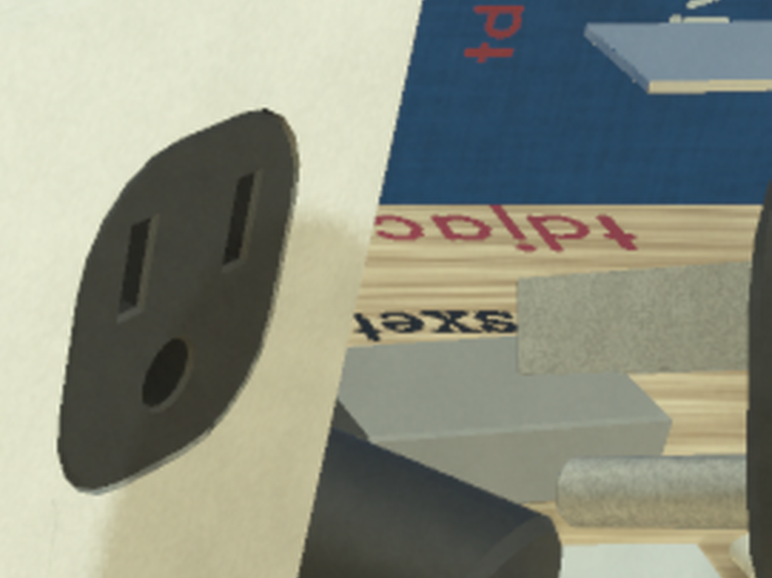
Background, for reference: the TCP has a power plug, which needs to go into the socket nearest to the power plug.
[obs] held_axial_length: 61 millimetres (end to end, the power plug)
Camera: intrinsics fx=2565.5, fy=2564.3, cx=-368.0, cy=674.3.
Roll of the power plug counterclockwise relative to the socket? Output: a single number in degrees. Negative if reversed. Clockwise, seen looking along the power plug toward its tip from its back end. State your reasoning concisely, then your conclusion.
Across its tip, its midline runs from (569, 526) to (570, 281)
Matched to the socket, that would run from (589, 519) to (550, 287)
So it's rolled about 18° clockwise
Answer: -18
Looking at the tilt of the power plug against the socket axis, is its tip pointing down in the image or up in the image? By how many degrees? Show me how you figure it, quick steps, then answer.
Tip at (570, 404)
10 mm back along its center line: (714, 400)
If it were straight, that would be at (707, 463)
The difference has a component of 60.8 px up in the image
At about 16.03 px/mm, that's 60.8 / 16.03 = 3.8 mm
Its back end leans asin(3.8 / 10) = 22° that way, so its tip points down in the image
Answer: down, 22°
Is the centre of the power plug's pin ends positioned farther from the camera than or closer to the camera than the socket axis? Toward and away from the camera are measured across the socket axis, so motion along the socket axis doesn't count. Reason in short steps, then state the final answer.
Tip at (570, 404), socket at (180, 306)
Gap along the axis ≈ 31.9 mm
Pushed straight in, it lands at (188, 240)
Its miss has a component of 20.5 px closer to the camera
Scale that way ≈ 6.63 px/mm
Offset = 20.5 / 6.63 = 3.1 mm
Answer: closer
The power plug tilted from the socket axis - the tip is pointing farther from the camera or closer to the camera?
farther
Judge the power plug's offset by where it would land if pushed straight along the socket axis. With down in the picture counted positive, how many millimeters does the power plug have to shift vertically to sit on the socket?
4.6 mm
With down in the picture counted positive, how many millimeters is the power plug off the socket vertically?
-4.6 mm
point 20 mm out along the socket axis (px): (405, 407)
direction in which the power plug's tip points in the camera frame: [-0.65, -0.05, 0.76]
